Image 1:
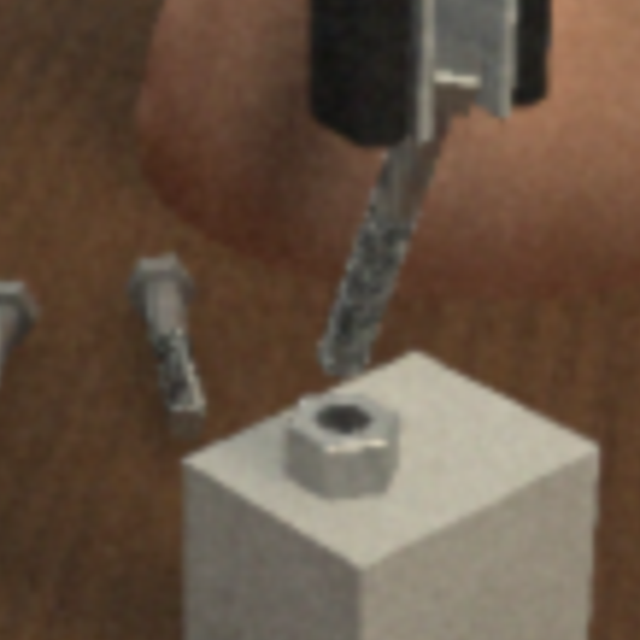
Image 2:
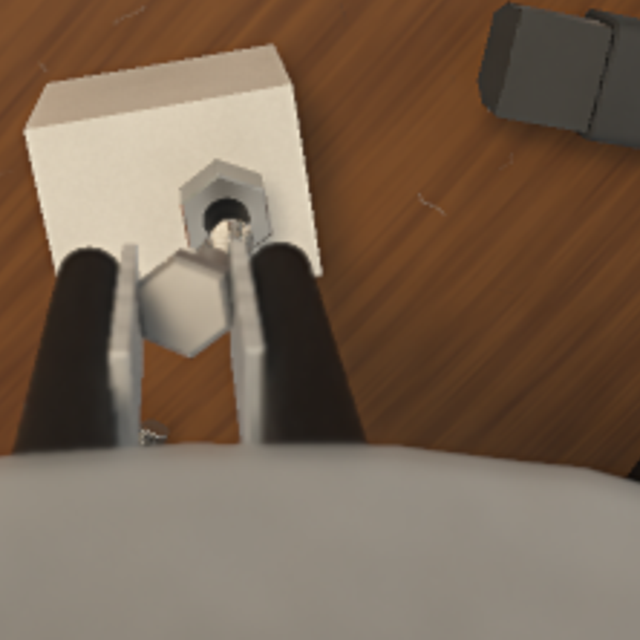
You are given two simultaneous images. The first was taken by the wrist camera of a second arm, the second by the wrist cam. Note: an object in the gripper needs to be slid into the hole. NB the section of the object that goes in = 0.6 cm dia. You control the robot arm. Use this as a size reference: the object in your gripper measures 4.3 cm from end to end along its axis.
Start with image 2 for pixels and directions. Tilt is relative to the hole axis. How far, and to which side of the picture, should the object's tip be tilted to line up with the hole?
8.1° to the left

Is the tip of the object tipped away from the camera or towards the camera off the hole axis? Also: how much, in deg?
away, 13.5°
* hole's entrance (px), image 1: (343, 418)
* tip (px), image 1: (339, 363)
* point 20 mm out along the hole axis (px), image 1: (345, 272)
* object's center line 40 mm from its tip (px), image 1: (438, 82)
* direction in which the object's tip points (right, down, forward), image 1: [-0.19, 0.84, 0.51]
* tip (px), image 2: (233, 239)
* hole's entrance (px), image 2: (226, 220)
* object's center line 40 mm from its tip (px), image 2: (187, 301)
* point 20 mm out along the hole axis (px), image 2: (234, 274)
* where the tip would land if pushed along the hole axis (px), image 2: (230, 220)
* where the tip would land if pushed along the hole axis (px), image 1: (339, 420)
